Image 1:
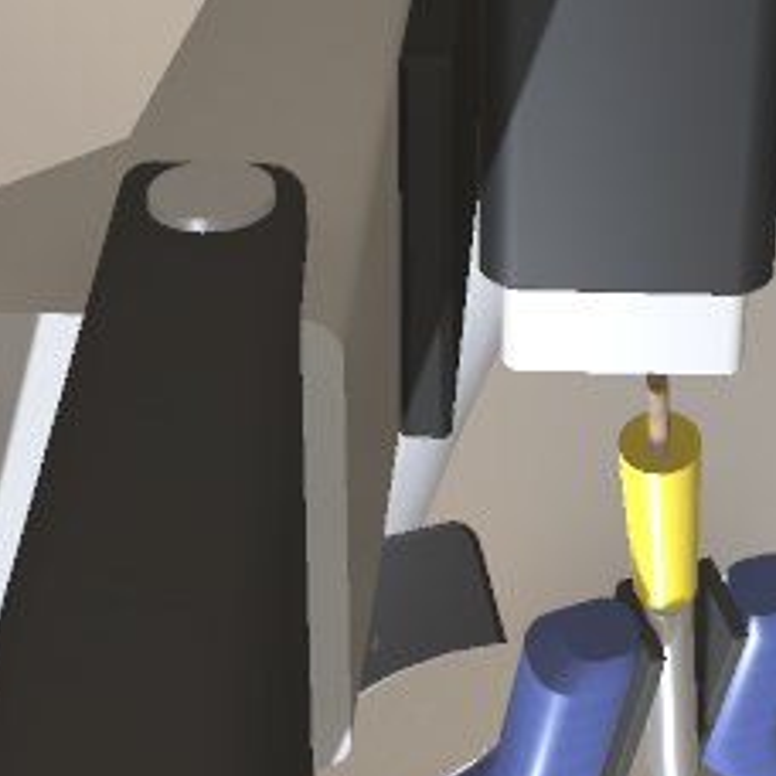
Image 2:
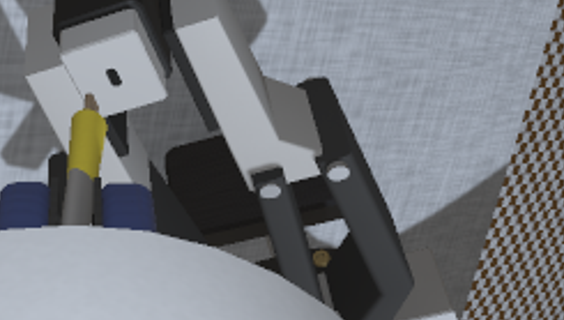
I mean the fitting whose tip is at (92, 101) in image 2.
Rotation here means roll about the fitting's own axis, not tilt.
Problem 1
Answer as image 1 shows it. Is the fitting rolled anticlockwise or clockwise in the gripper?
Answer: clockwise

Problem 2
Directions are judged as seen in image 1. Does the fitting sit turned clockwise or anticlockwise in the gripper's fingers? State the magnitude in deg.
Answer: clockwise, 22.0 degrees

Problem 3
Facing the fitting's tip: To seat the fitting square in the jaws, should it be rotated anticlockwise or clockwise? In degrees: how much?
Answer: anticlockwise, 22.0 degrees

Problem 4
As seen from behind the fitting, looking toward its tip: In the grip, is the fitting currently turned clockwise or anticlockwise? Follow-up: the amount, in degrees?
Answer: anticlockwise, 22.0 degrees
